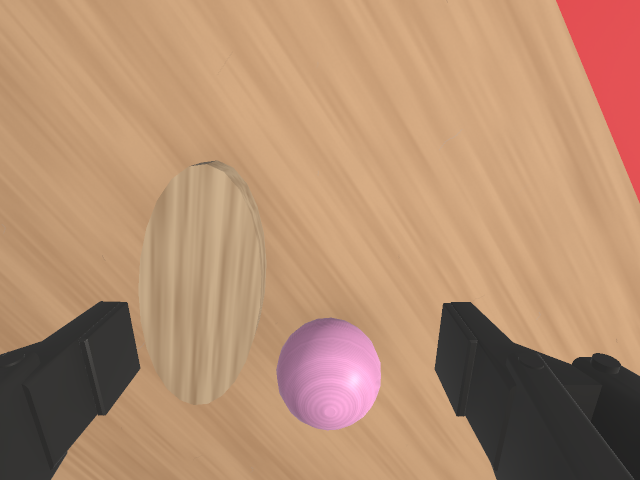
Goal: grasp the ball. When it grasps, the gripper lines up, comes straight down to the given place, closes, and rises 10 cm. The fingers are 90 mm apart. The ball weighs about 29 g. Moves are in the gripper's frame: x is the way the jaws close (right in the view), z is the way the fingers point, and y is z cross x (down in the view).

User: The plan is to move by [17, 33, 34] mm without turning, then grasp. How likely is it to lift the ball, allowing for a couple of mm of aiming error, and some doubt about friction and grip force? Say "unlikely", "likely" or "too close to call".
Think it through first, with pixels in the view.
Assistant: Open fingertips: [230, 357] and [444, 357]
Their height above the table: 26 mm
Way in: clear.
The fingers overlap it by 20 mm from their tips.
Width at the pads: 44 mm
Once gripped, the pads press on it about 10° from head-on.
Weight: about 29 g
Center of mass: [328, 370], 9 mm horizontally from the middle of where it's gripped
The pads can hold that.
Answer: likely
